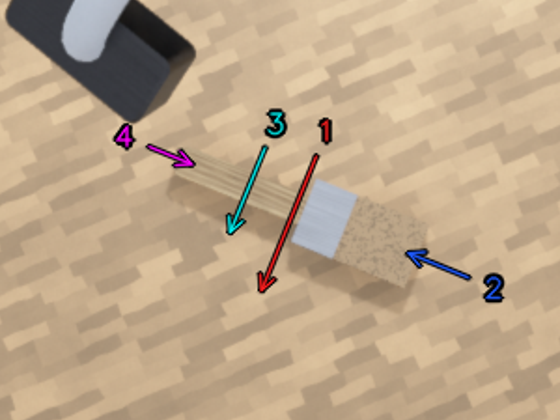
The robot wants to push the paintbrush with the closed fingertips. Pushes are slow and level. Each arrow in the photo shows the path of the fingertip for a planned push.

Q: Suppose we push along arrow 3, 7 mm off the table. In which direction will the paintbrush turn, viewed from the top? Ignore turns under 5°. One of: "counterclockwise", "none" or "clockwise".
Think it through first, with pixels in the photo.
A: The push goes from (265, 147) to (230, 232).
In the photo, it goes mostly down.
The center of mass is at (312, 214).
The push's line passes left of the center of mass.
Pushing down, left of the center of mass, turns it counterclockwise.
Answer: counterclockwise
